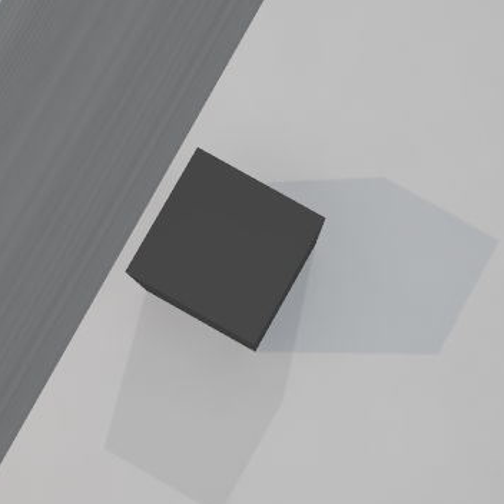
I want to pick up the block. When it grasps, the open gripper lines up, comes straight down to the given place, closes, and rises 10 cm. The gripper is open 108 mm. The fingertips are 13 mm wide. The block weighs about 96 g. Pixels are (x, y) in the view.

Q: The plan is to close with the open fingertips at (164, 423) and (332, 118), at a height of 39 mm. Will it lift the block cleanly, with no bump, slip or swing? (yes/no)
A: yes
